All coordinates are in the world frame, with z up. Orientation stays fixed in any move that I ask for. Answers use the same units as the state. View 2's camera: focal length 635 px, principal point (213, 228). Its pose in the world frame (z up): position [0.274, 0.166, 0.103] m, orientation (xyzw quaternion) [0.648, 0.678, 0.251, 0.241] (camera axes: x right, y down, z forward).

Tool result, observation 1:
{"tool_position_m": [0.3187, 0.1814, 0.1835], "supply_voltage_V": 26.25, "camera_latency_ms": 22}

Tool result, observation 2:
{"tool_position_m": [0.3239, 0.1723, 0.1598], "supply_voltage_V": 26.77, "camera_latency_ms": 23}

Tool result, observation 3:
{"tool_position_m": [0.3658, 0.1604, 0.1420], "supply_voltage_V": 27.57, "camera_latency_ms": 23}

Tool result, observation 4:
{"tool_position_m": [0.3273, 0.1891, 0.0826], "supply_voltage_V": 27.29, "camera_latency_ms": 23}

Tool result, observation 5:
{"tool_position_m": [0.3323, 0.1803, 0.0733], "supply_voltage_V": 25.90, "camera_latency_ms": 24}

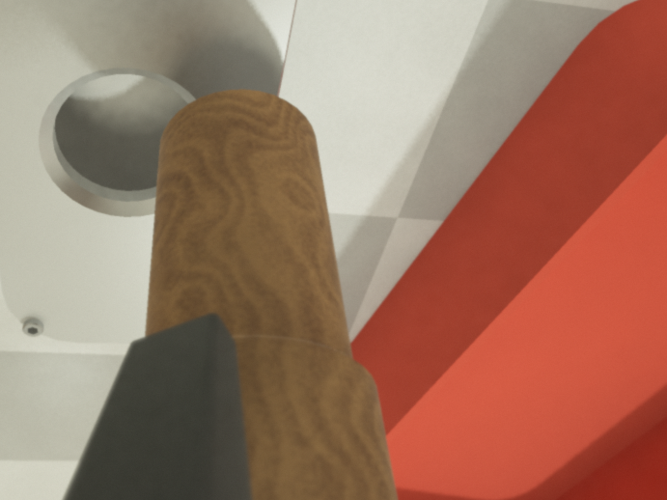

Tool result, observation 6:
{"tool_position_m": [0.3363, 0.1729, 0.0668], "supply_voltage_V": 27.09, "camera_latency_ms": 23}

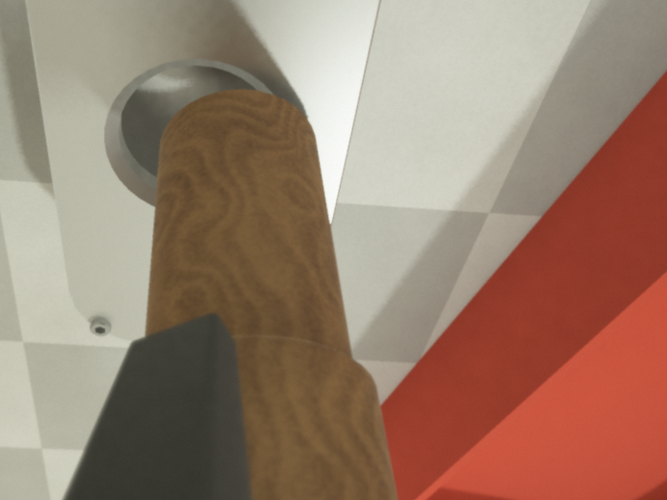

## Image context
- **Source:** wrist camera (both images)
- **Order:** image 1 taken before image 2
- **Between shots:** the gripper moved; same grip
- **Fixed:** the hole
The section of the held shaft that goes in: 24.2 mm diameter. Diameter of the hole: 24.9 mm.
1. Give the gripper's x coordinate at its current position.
0.3363

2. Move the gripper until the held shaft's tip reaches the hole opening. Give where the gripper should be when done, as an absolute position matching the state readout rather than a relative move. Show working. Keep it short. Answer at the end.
Now at [0.3363, 0.1729, 0.0668]
Move by [-0.0001, -0.0064, -0.0018]
x: 0.3363 - 0.0001 = 0.3362
y: 0.1729 - 0.0064 = 0.1665
z: 0.0668 - 0.0018 = 0.0650
Answer: [0.3362, 0.1665, 0.0650]

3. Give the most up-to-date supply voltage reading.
27.09 V

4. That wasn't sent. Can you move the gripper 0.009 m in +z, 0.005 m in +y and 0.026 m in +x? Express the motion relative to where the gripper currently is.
[0.0260, 0.0050, 0.0090]
